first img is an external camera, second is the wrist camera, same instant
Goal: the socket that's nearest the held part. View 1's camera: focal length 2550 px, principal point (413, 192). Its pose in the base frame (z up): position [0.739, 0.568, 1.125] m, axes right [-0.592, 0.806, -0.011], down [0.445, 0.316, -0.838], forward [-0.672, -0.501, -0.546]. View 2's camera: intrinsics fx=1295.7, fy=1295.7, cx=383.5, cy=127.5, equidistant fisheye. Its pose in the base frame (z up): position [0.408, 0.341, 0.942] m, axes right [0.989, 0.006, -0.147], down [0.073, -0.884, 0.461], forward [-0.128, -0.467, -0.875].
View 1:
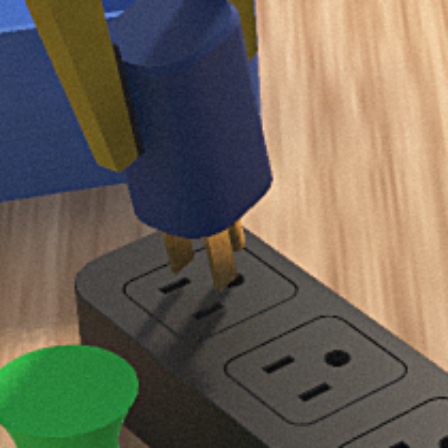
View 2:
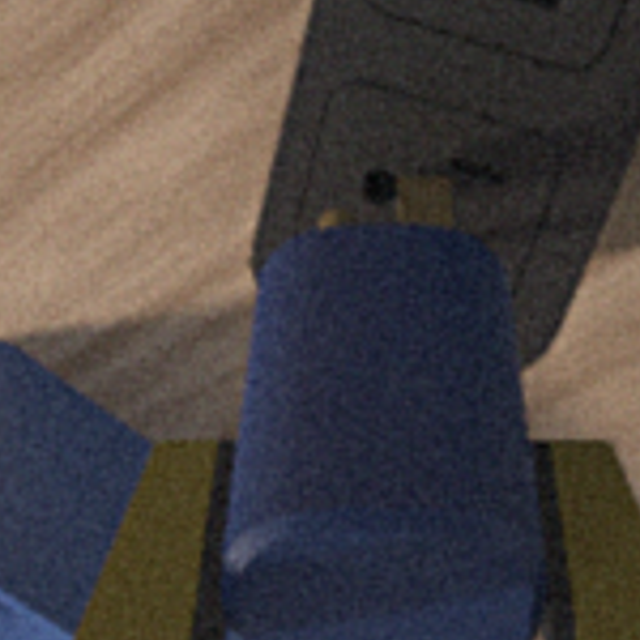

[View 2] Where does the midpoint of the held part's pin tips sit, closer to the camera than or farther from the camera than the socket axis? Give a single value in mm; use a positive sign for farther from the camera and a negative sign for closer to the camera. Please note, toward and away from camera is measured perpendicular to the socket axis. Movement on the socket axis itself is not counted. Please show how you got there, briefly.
View 2: leading end at (383, 221), socket at (424, 200)
View 1: leading end at (219, 261), socket at (210, 289)
Let g be the gap along the axis, d the offset away from view 2's camera, and s the offset to the right in view 2
s ≈ -4.5 mm
In view 2 it looks 3.9 mm out along the axis: 0.52 g + 0.85 d + 0.02 s = 3.9
In view 1 it looks 6.1 mm out along the axis: 0.82 g + 0.46 d - 0.34 s = 6.1
Solving: g = 4.5 mm, d = 2.0 mm
So: 2.0
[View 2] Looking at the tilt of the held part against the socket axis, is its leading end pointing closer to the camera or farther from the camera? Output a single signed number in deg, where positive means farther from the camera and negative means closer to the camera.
0
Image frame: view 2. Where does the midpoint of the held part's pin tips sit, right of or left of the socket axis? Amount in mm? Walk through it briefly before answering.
Leading end at (383, 221), socket at (424, 200)
Gap along the axis ≈ 4.4 mm
Pushed straight in, it lands at (388, 204)
Its miss has a component of 34.0 px left
Scale that way ≈ 7.52 px/mm
Offset = 34.0 / 7.52 = 4.5 mm
So: 4.5 mm left
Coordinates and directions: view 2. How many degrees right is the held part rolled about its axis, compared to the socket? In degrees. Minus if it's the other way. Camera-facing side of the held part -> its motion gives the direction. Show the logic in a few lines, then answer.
Across its leading end, its midline runs from (321, 221) to (446, 221)
Matched to the socket, that would run from (322, 208) to (444, 234)
So it's rolled about 14° left
So: -14
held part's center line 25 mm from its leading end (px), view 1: (199, 175)
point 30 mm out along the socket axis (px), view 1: (202, 176)
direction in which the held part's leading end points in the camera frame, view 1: [0.13, 0.77, 0.62]
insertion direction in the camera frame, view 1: [0.01, 0.84, 0.55]
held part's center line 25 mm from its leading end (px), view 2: (383, 343)
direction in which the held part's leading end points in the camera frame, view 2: [0.00, -0.50, 0.87]
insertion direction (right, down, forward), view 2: [0.15, -0.46, 0.88]
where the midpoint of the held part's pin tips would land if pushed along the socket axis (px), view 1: (220, 277)
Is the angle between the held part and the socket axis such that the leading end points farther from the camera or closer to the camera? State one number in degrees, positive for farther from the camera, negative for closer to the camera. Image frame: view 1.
5
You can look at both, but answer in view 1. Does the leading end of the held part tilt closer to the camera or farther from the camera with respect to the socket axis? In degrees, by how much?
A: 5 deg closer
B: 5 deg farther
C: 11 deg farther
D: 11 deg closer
B
